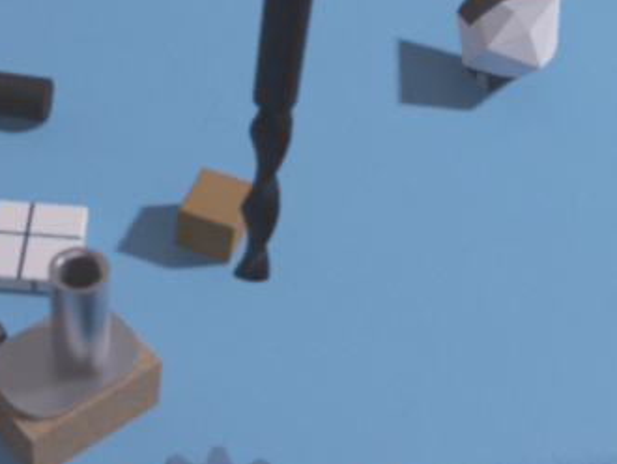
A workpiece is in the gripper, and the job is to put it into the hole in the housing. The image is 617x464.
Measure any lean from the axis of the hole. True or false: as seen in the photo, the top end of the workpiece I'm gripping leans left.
True

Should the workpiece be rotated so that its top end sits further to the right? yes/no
yes

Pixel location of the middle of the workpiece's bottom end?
(250, 275)

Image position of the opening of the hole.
(79, 269)

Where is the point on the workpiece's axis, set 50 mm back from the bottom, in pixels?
(271, 123)

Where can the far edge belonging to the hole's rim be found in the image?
(81, 253)

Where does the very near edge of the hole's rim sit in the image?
(76, 286)

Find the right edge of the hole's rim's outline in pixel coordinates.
(100, 271)

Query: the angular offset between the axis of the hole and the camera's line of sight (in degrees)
41.4°

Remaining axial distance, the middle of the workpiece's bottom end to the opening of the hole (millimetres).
1.2 mm

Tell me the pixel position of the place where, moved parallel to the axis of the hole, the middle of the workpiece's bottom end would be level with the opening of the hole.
(250, 278)

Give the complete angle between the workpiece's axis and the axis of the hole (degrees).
2.1°
